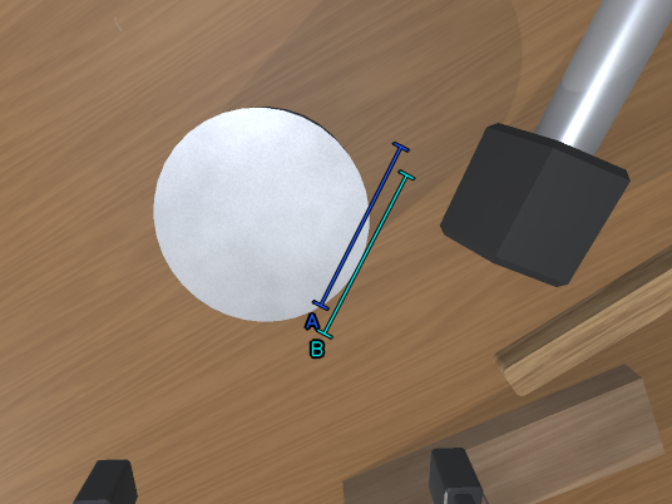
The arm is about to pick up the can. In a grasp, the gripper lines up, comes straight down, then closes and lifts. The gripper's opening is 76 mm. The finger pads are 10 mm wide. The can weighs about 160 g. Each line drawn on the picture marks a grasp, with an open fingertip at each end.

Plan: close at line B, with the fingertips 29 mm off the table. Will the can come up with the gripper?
No
